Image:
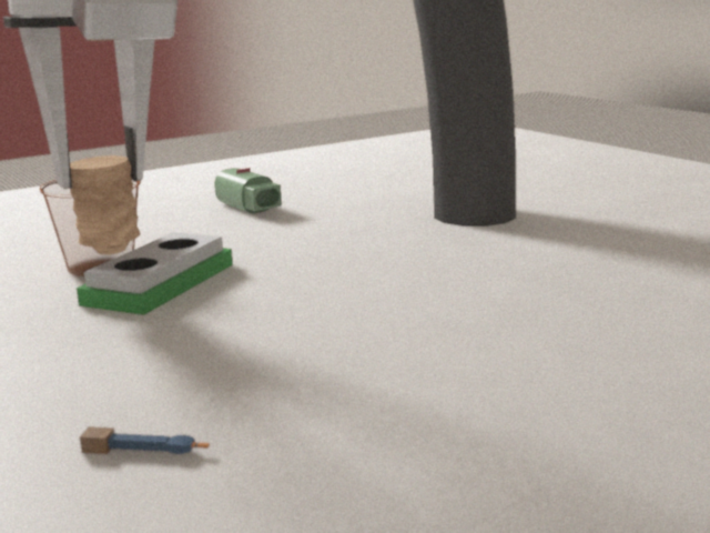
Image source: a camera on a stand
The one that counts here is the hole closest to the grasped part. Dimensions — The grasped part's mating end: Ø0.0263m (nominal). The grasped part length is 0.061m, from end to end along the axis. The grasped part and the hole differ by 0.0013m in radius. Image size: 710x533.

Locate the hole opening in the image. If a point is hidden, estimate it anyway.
(136, 264)

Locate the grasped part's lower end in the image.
(111, 250)

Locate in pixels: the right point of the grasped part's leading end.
(126, 248)

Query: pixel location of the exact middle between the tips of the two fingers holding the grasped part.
(101, 183)

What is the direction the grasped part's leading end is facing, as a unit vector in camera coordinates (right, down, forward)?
[0.07, 0.94, 0.33]

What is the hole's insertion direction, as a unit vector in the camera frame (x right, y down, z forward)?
[0.03, 0.95, 0.31]

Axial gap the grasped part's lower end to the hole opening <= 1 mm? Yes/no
no

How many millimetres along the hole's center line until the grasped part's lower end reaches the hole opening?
12.6 mm

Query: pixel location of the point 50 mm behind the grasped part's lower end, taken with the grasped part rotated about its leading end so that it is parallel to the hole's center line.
(103, 177)

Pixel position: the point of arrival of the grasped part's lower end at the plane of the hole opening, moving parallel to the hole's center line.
(114, 268)

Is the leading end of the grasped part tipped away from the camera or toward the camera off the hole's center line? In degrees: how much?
away, 1 deg

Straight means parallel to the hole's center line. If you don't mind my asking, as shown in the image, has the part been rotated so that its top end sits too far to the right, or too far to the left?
Its top end sits 2° too far to the left.

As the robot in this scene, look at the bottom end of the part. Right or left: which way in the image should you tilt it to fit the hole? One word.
left

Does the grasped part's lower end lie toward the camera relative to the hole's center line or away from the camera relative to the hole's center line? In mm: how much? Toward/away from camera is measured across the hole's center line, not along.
Can't tell exactly from this view: somewhere between 8.0 mm toward and 4.0 mm away. I'd look again from closer, or from another side.
